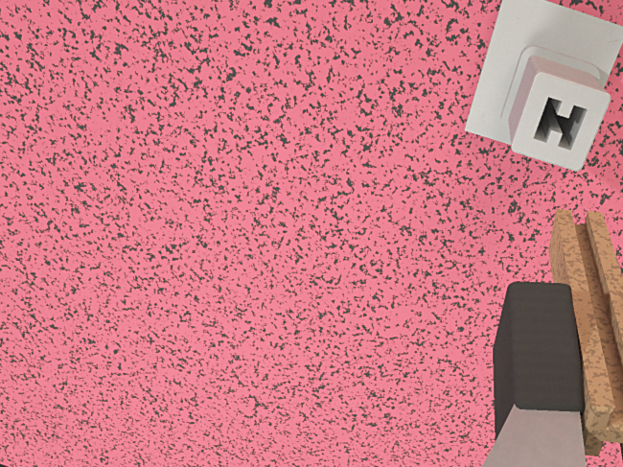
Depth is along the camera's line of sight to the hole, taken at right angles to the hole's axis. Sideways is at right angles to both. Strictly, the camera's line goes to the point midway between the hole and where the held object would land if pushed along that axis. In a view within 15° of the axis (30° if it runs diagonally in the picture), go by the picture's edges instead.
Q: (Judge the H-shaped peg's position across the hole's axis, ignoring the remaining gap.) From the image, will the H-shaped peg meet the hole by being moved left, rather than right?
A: No
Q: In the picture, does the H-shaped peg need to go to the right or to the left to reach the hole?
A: It needs to go to the right.
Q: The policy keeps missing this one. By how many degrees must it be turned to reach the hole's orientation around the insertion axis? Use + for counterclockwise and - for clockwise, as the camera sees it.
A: -13°
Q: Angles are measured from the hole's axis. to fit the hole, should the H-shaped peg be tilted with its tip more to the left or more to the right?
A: left
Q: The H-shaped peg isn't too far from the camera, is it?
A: Yes, it is.
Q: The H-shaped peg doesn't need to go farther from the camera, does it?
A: No, it doesn't.
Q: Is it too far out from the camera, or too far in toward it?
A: Too far out from the camera, 13.7 mm.
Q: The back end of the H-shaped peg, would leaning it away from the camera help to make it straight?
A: No
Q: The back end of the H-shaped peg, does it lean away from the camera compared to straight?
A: Yes
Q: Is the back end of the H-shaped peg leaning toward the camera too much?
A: No
